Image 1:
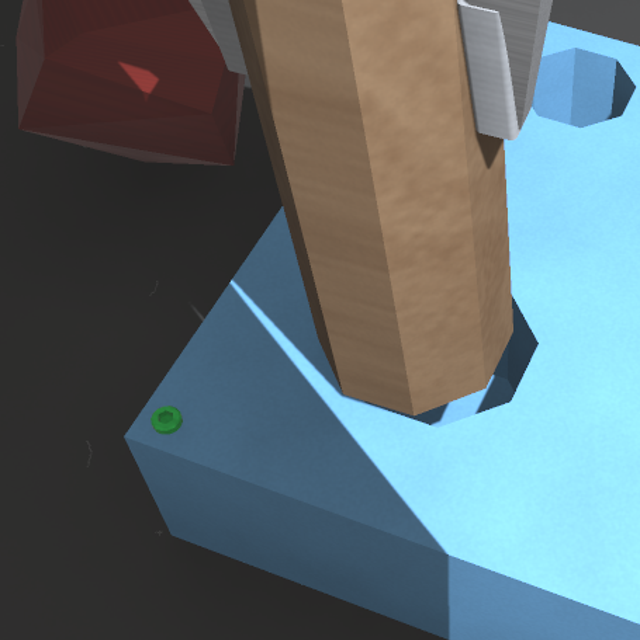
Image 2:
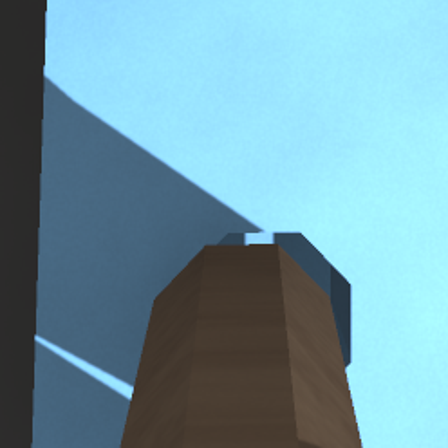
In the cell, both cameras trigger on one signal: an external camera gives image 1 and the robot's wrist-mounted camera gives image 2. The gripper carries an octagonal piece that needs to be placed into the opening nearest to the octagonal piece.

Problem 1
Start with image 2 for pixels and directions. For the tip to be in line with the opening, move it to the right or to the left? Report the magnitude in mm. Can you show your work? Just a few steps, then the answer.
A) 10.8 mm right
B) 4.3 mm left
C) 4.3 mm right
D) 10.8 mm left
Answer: Tip at [241, 333], opening at [263, 325]
Gap along the axis ≈ 0.8 mm
Pushed straight in, it lands at [241, 331]
Its miss has a component of 22.4 px to the left
Scale that way ≈ 5.21 px/mm
Offset = 22.4 / 5.21 = 4.3 mm
Answer: C
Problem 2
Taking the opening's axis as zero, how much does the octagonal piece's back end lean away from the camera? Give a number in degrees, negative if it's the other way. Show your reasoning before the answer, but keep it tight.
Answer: Tip at [241, 333]
30 mm back along its center line: [241, 414]
If it were straight, that would be at [249, 414]
The difference has a component of 1.6 px nearer to the camera
At about 6.57 px/mm, that's 1.6 / 6.57 = 0.2 mm
Its back end leans asin(0.2 / 30) = 0° that way
Answer: 0
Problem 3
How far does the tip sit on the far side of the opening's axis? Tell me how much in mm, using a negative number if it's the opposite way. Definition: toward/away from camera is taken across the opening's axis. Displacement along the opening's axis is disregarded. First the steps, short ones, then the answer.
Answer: Image 2: tip at [241, 333], opening at [263, 325]
Image 1: tip at [416, 338], opening at [439, 343]
Let g be the gap along the axis, d the offset away from image 2's camera, and s the offset to the right in image 2
s ≈ -4.3 mm
In image 2 it looks 0.7 mm out along the axis: 0.38 g + 0.93 d + 0.02 s = 0.7
In image 1 it looks 1.2 mm out along the axis: 0.59 g - 0.76 d - 0.26 s = 1.2
Solving: g = 0.8 mm, d = 0.5 mm
Answer: 0.5
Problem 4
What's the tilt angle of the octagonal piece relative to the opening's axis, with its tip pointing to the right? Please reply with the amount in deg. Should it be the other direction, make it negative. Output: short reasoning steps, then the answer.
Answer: Tip at [241, 333]
30 mm back along its center line: [241, 414]
If it were straight, that would be at [249, 414]
The difference has a component of 8.1 px to the left
At about 6.24 px/mm, that's 8.1 / 6.24 = 1.3 mm
Its back end leans asin(1.3 / 30) = 2° that way, so its tip points to the right
Answer: 2
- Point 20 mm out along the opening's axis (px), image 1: [435, 276]
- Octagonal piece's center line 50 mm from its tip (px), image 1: [385, 141]
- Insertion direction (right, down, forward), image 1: [-0.03, 0.57, 0.82]
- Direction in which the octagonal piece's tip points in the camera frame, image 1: [0.01, 0.58, 0.81]
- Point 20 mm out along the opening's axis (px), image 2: [270, 374]
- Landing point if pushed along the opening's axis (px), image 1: [416, 341]
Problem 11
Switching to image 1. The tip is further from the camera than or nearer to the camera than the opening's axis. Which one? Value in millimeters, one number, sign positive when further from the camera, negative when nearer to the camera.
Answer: 1.0
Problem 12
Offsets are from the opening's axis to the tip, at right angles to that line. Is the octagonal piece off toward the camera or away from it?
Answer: away
